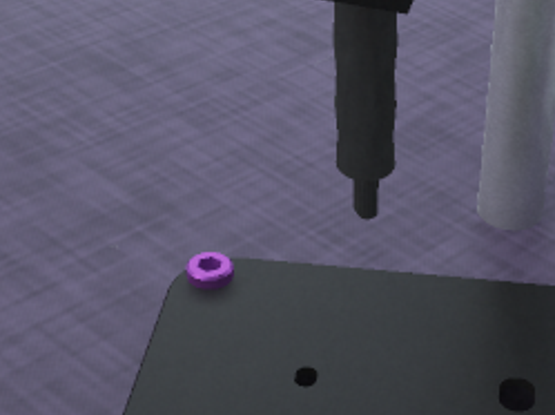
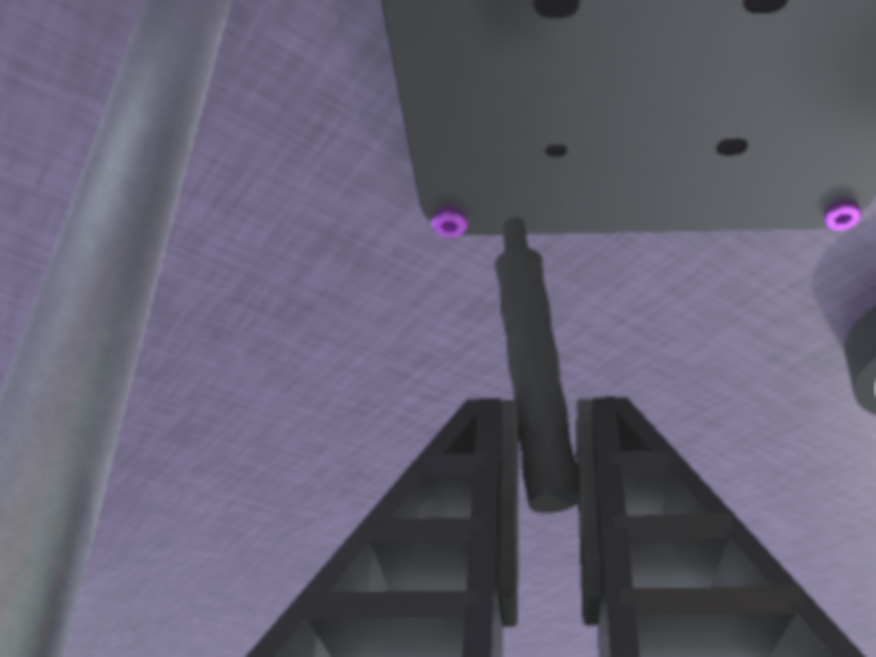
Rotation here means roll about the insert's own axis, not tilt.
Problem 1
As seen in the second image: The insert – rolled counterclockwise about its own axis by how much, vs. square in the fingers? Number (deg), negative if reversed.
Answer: 30
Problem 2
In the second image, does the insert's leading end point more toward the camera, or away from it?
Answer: away
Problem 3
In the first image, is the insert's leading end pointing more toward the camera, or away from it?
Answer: away
